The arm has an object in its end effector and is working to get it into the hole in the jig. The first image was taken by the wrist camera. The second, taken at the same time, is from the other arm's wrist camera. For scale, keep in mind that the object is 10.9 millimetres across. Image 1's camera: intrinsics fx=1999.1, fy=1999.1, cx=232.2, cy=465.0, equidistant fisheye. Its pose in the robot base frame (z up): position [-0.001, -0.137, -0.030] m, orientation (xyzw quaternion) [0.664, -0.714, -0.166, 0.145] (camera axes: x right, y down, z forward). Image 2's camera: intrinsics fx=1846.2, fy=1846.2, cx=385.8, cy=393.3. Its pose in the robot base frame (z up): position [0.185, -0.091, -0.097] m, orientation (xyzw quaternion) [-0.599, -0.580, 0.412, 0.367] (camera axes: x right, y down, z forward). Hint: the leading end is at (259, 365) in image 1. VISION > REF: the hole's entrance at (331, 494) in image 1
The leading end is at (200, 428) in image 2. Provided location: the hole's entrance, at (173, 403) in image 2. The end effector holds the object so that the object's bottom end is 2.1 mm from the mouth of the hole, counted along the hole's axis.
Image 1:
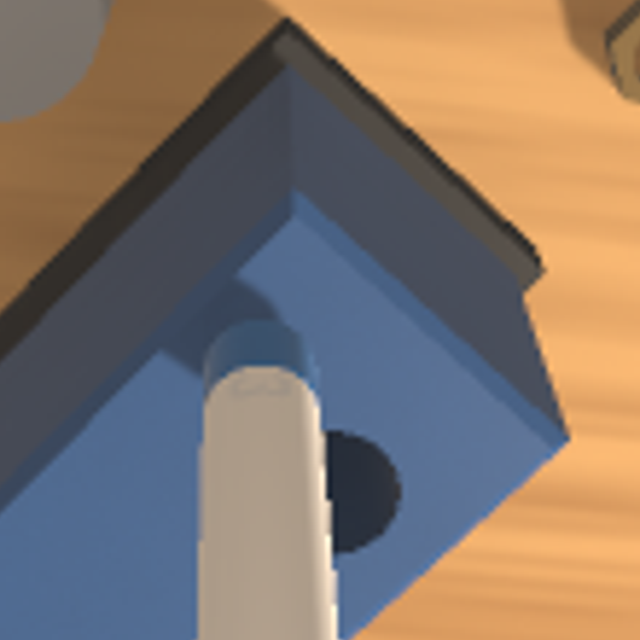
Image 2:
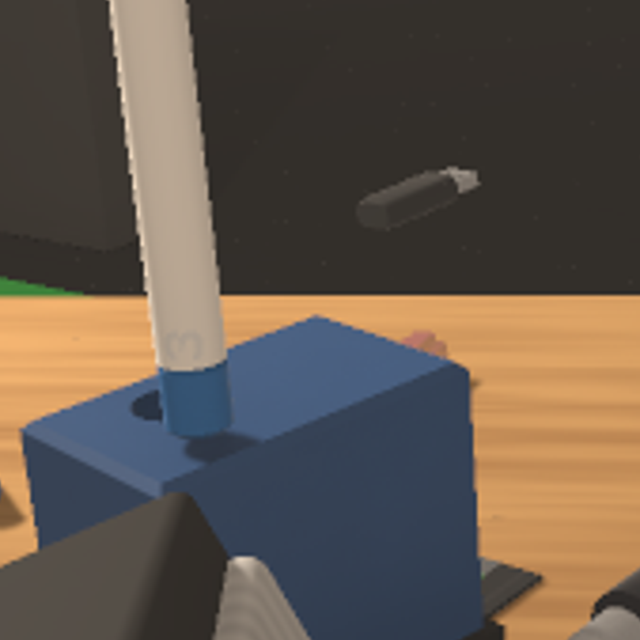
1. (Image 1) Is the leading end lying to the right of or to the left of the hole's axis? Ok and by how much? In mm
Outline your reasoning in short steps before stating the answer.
Leading end at (259, 365), hole at (331, 494)
Gap along the axis ≈ 2.1 mm
Pushed straight in, it lands at (260, 357)
Its miss has a component of 66.8 px left
Scale that way ≈ 9.89 px/mm
Offset = 66.8 / 9.89 = 6.8 mm
Answer: Left, 6.8 mm

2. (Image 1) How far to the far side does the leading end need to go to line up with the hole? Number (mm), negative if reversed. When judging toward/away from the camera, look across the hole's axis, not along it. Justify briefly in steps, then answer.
Image 1: leading end at (259, 365), hole at (331, 494)
Image 2: leading end at (200, 428), hole at (173, 403)
Let g be the gap along the axis, d the offset away from image 1's camera, and s the offset to the right in image 1
s ≈ -6.8 mm
In image 1 it looks -13.1 mm out along the axis: 0.44 g + 0.9 d + 0.03 s = -13.1
In image 2 it looks -4.4 mm out along the axis: 0.92 g + 0.38 d + 0.07 s = -4.4
Solving: g = 2.1 mm, d = -15.3 mm
Answer: 15.3

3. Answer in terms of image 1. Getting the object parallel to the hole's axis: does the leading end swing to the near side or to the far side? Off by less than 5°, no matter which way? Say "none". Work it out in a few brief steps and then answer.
Leading end at (259, 365)
30 mm back along its center line: (264, 514)
If it were straight, that would be at (259, 501)
The difference has a component of 13.4 px to the far side
At about 10.5 px/mm, that's 13.4 / 10.5 = 1.3 mm
Its tail end leans asin(1.3 / 30) = 2° that way, so its leading end points to the near side
Answer: none

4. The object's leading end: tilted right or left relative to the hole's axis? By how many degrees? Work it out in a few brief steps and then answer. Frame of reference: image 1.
Leading end at (259, 365)
30 mm back along its center line: (264, 514)
If it were straight, that would be at (259, 501)
The difference has a component of 4.2 px right
At about 11.74 px/mm, that's 4.2 / 11.74 = 0.4 mm
Its tail end leans asin(0.4 / 30) = 1° that way, so its leading end points left
Answer: Left, 1°
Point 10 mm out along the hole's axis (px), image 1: (334, 539)
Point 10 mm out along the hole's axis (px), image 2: (166, 347)
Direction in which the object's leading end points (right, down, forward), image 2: [0.08, 0.93, 0.35]
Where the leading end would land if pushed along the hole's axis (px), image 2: (201, 440)
